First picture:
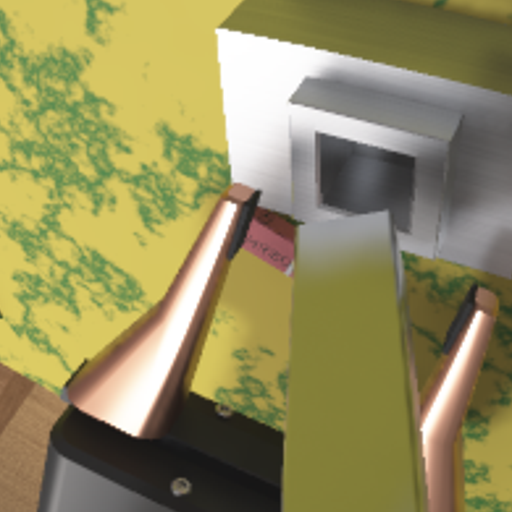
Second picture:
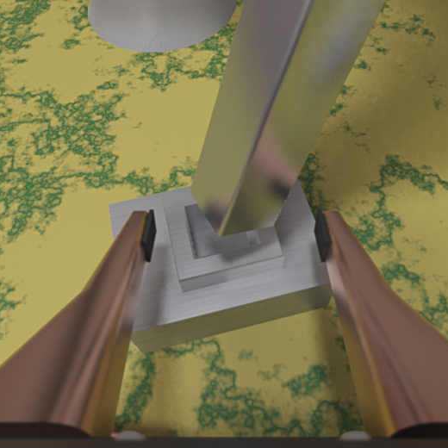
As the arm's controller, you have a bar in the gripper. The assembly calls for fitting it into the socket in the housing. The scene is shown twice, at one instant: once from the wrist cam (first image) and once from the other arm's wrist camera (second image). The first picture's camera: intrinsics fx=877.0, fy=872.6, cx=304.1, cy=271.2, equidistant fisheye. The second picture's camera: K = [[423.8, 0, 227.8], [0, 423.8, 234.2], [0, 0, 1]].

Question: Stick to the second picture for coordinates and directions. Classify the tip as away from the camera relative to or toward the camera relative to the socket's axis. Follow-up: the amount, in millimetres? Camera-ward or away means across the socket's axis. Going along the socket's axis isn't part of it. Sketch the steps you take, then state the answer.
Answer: The second picture: tip at x=231, y=207, socket at x=219, y=223
The first picture: tip at x=352, y=257, socket at x=364, y=184
Let g be the gap along the axis, d the offset away from the second picture's camera, and s the offset to the right in the second picture
s ≈ 4.3 mm
In the second picture it looks 4.2 mm out along the axis: 0.51 g + 0.86 d - 0.03 s = 4.2
In the first picture it looks 14.3 mm out along the axis: 0.72 g - 0.69 d - 0.12 s = 14.3
Solving: g = 16.2 mm, d = -4.6 mm
=> 4.6 mm toward
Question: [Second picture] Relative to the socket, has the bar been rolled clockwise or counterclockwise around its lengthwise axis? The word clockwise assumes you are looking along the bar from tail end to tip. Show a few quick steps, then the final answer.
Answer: Across its tip, its midline runs from x=202, y=212 to x=258, y=202
Matched to the socket, that would run from x=200, y=206 to x=261, y=208
So it's rolled about 13° counterclockwise
=> counterclockwise
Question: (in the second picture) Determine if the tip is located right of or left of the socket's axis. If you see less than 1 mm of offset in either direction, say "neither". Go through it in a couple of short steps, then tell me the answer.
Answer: Tip at x=231, y=207, socket at x=219, y=223
Gap along the axis ≈ 16.2 mm
Pushed straight in, it lands at x=233, y=233
Its miss has a component of 12.9 px right
Scale that way ≈ 2.99 px/mm
Offset = 12.9 / 2.99 = 4.3 mm
=> right
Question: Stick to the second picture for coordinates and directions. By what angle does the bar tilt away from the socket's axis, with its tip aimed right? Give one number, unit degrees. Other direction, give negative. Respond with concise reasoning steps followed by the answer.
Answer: Tip at x=231, y=207
50 mm back along its center line: x=296, y=41
If it were straight, that would be at x=222, y=69
The difference has a component of 81.0 px right
At about 4.82 px/mm, that's 81.0 / 4.82 = 16.8 mm
Its tail end leans asin(16.8 / 50) = 20° that way, so its tip points left
=> -20
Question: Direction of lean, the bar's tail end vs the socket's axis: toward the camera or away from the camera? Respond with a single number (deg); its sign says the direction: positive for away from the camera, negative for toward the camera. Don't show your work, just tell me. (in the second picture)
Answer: 15
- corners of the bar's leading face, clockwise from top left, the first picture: x=293, y=225, x=392, y=209, x=407, y=286, x=314, y=301
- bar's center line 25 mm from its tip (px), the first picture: x=354, y=339
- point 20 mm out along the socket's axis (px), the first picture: x=329, y=247
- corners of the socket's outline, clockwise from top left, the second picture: x=183, y=205, x=241, y=191, x=257, y=242, x=195, y=256
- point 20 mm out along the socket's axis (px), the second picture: x=215, y=188
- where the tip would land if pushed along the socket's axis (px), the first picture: x=378, y=206
